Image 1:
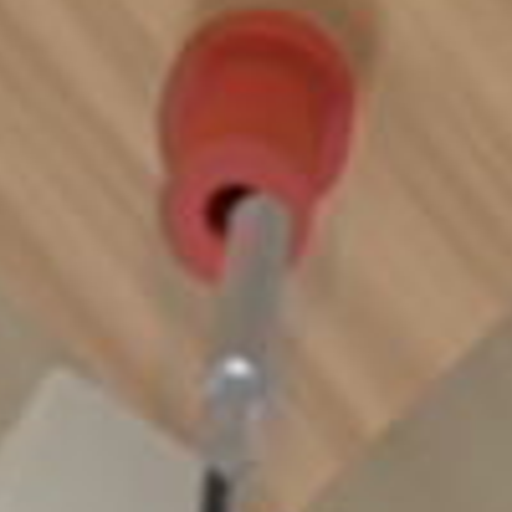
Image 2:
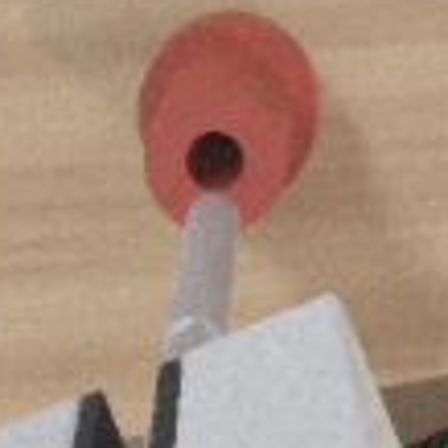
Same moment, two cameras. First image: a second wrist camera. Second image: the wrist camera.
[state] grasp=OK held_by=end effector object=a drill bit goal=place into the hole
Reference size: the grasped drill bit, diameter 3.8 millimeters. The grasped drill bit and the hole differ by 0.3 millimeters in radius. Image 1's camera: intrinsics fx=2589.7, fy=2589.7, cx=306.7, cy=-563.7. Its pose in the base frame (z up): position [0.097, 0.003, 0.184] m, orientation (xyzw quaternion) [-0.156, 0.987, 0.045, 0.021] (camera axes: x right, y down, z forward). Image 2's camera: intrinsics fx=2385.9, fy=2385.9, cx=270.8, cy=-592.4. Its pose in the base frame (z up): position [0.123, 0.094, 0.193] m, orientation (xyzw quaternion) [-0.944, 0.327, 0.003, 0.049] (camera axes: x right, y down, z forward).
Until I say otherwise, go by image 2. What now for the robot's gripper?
Swing the drill bit's rear end 2.0 degrees toward the top of the picture, pivoting on its leading end. Move the drill bit 2.8 mm toward the top of the picture. Then slide it straight in.
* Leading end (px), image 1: [260, 222]
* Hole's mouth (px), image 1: [234, 214]
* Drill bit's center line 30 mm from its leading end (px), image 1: [230, 417]
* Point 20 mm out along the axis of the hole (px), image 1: [207, 341]
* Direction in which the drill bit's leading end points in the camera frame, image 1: [0.04, -0.05, 1.00]
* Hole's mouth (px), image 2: [215, 161]
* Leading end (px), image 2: [213, 219]
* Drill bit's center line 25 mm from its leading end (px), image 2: [196, 337]
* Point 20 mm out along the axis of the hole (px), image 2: [196, 230]
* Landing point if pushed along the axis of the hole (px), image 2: [218, 200]
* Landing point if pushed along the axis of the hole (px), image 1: [267, 189]
